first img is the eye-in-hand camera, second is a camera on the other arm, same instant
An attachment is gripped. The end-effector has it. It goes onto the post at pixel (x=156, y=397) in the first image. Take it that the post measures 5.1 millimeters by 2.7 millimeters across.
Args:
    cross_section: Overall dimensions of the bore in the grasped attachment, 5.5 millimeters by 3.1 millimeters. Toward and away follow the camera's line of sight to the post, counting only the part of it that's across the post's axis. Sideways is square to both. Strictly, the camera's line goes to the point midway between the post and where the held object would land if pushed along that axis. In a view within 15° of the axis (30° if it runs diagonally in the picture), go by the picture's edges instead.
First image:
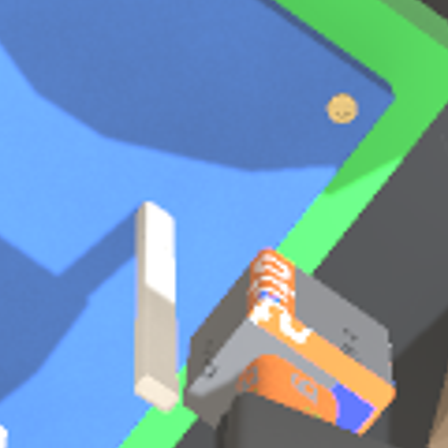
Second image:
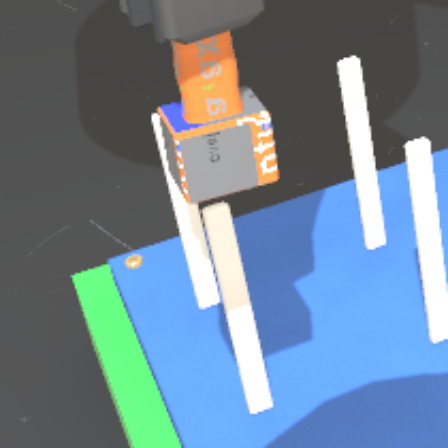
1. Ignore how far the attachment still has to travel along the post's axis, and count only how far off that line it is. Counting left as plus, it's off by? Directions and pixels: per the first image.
-14.6 mm
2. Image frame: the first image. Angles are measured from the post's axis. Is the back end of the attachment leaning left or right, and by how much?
Left, 5°
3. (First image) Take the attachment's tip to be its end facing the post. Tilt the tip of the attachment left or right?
Left
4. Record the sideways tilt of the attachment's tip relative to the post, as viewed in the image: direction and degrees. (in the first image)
Right, 5°
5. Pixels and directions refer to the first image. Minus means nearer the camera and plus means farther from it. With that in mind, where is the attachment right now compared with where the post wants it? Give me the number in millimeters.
-15.7 mm
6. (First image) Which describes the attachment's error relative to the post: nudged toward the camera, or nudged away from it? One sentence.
It's nudged toward the camera.
